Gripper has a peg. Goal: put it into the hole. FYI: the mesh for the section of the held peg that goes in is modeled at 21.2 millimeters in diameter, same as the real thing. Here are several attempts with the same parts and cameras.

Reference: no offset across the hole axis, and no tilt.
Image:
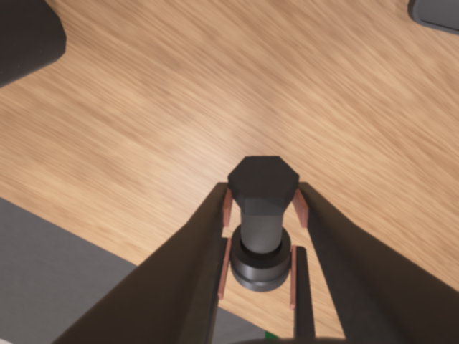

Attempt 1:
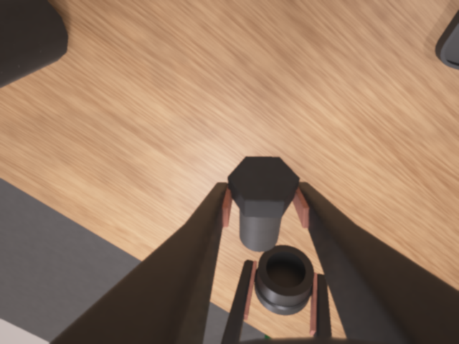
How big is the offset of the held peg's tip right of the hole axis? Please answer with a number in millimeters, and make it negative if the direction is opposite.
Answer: -17.6
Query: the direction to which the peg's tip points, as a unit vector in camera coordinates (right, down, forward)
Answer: [0.03, 0.71, 0.71]

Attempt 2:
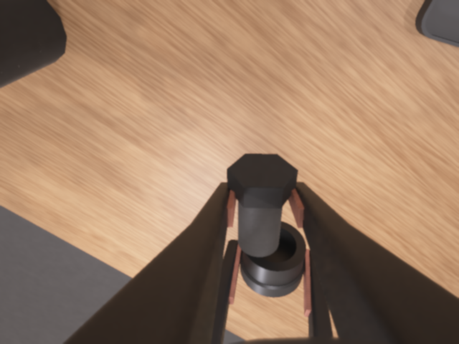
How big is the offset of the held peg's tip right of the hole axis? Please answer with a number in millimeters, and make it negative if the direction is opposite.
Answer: -8.6
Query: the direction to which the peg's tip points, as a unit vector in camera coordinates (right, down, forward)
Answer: [0.01, 0.83, 0.55]

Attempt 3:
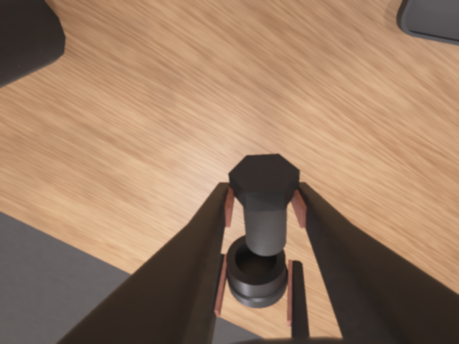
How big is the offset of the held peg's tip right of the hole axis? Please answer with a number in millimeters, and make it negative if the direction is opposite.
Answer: 6.2
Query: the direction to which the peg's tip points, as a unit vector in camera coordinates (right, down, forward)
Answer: [0.10, 0.80, 0.60]

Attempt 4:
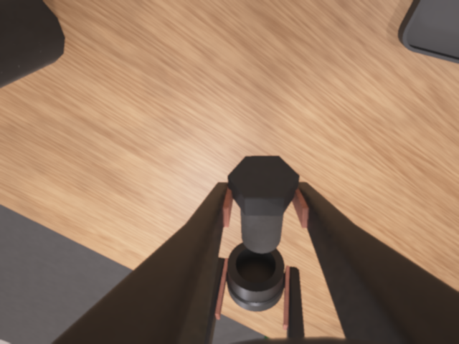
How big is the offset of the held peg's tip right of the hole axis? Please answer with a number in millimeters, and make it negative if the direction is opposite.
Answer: 2.5
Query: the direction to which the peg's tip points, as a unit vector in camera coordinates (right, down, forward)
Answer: [0.05, 0.73, 0.68]

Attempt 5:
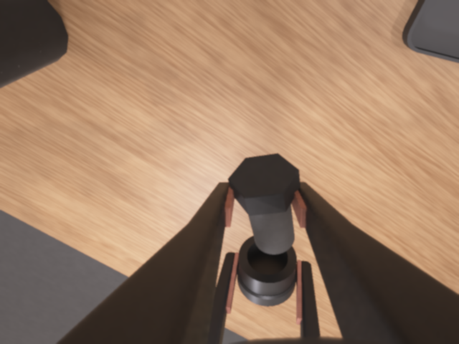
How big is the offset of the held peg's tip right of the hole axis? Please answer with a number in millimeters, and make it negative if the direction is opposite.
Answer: 3.1
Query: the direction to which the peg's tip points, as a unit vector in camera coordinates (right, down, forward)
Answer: [0.21, 0.75, 0.62]

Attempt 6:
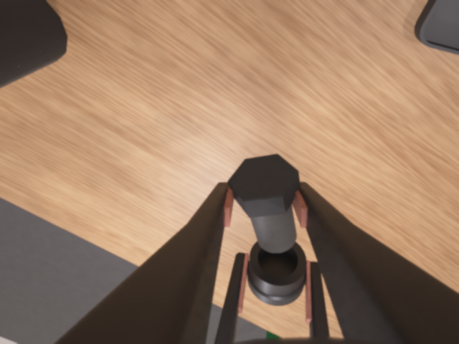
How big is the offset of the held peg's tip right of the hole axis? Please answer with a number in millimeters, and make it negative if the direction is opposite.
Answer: -2.0
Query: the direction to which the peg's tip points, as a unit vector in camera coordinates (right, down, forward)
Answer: [0.25, 0.72, 0.65]

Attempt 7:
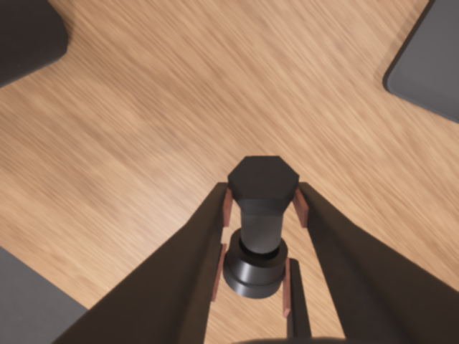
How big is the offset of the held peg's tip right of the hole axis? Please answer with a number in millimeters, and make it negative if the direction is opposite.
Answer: -0.1
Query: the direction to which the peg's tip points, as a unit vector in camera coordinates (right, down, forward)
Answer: [0.05, 0.73, 0.68]
